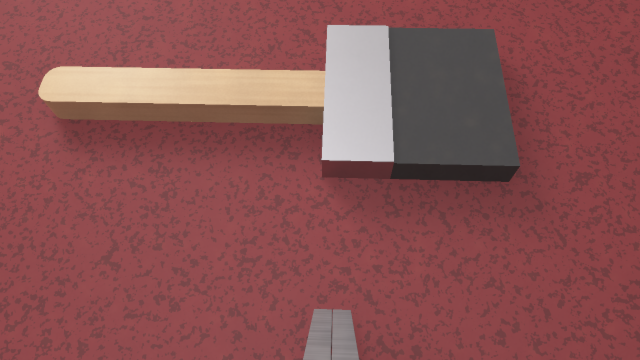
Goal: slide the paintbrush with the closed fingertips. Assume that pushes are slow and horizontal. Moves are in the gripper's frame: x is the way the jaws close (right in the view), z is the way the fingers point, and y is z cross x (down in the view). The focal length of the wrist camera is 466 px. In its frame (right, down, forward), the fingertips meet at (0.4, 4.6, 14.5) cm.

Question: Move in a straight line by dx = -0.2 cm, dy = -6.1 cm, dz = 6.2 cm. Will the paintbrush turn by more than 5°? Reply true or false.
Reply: false

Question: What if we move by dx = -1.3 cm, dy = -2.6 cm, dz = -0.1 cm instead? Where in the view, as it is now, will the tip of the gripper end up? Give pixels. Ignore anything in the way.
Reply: (287, 252)
